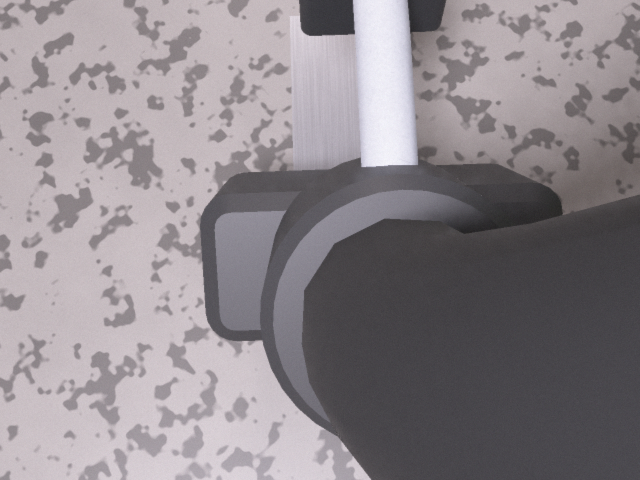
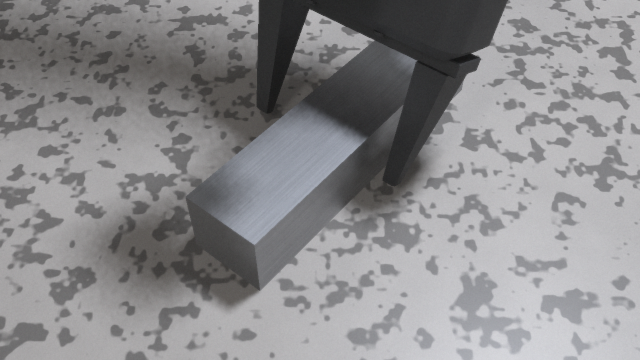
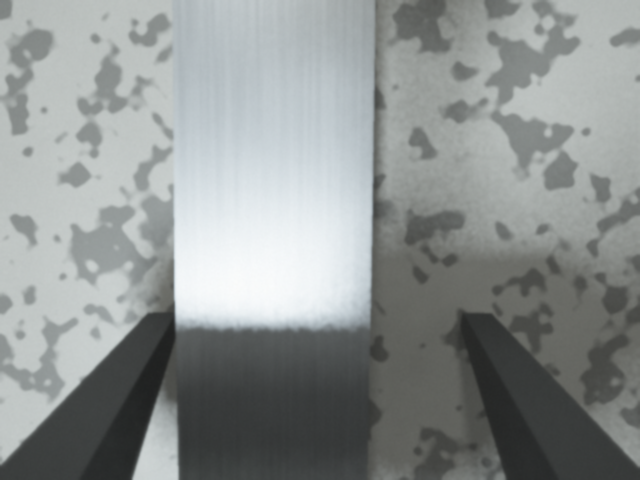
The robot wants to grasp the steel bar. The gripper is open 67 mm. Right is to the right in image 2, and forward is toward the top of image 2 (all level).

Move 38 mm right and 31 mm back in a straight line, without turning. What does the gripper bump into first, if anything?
The steel bar
